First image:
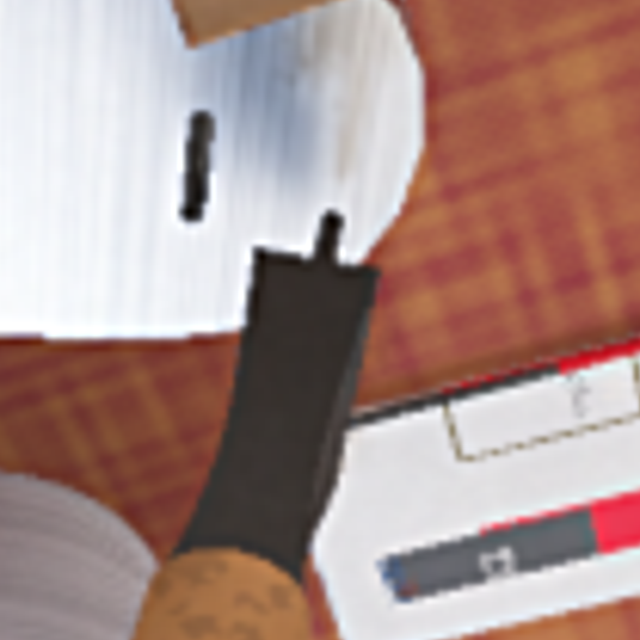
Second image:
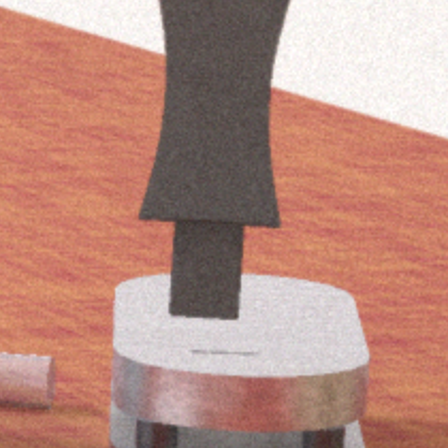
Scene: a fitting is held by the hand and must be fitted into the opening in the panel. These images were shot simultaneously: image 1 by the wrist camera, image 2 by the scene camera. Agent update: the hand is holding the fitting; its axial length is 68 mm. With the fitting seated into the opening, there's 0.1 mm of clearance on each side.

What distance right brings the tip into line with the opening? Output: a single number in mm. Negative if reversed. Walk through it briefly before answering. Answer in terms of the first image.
Tip at (324, 263), opening at (197, 169)
Gap along the axis ≈ 5.5 mm
Pushed straight in, it lands at (318, 209)
Its miss has a component of 117.5 px right
Scale that way ≈ 15.88 px/mm
Offset = 117.5 / 15.88 = 7.4 mm
Final answer: -7.4

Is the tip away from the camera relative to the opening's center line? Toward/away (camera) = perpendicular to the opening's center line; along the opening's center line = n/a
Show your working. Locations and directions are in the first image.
The first image: tip at (324, 263), opening at (197, 169)
The second image: tip at (203, 318), opening at (224, 352)
Let g be the gap along the axis, d the offset away from the first image's camera, and s the offset to the right in the first image
s ≈ 7.4 mm
In the first image it looks 6.4 mm out along the axis: 0.57 g + 0.82 d - 0.03 s = 6.4
In the second image it looks 3.9 mm out along the axis: 0.98 g - 0.04 d - 0.18 s = 3.9
Solving: g = 5.5 mm, d = 4.2 mm
Final answer: Yes

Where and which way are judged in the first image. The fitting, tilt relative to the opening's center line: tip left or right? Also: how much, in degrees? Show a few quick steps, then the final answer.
Tip at (324, 263)
30 mm back along its center line: (243, 582)
If it were straight, that would be at (364, 603)
The difference has a component of 118.5 px left
At about 18.51 px/mm, that's 118.5 / 18.51 = 6.4 mm
Its tail end leans asin(6.4 / 30) = 12° that way, so its tip points right
Final answer: Right, 12 degrees

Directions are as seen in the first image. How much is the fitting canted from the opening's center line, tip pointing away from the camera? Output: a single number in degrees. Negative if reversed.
4
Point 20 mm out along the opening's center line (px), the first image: (210, 374)
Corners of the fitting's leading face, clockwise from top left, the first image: (322, 209), (345, 213), (327, 315), (304, 311)
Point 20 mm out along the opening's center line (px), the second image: (232, 186)
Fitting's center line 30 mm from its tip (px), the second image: (219, 62)
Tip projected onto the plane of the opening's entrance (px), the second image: (201, 364)

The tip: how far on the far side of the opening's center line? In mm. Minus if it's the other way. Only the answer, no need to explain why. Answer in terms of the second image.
-8.1

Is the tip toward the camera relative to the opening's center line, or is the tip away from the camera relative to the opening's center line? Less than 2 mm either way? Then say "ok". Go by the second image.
Toward
